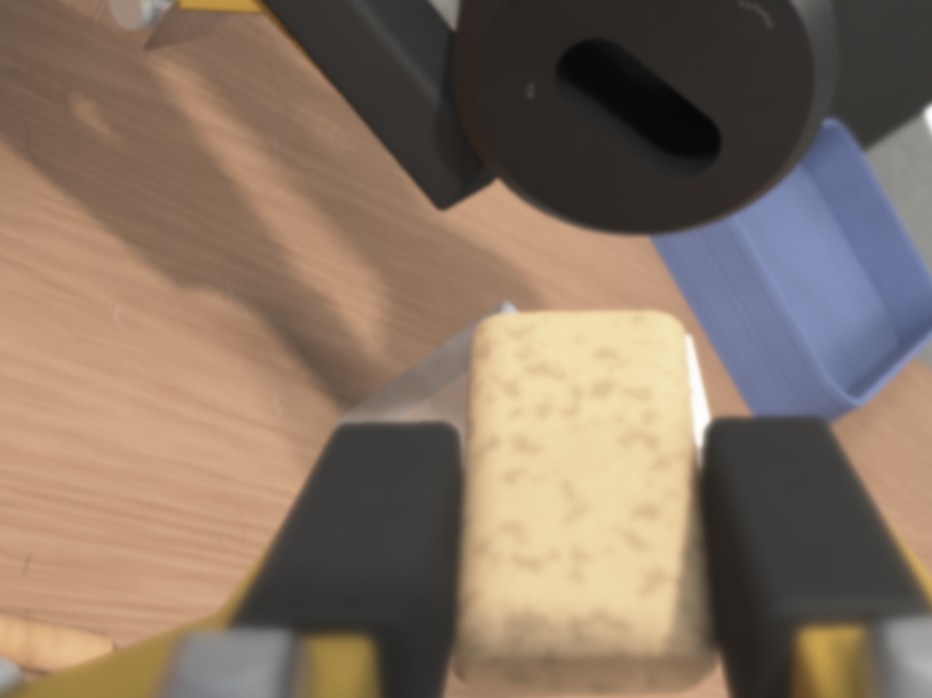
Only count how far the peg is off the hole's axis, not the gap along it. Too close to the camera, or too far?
Too far.

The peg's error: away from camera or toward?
Away from the camera.

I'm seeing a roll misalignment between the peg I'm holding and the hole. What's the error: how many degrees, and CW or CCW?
41° CCW

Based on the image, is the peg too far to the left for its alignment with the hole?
Yes

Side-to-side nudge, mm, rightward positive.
5.7 mm
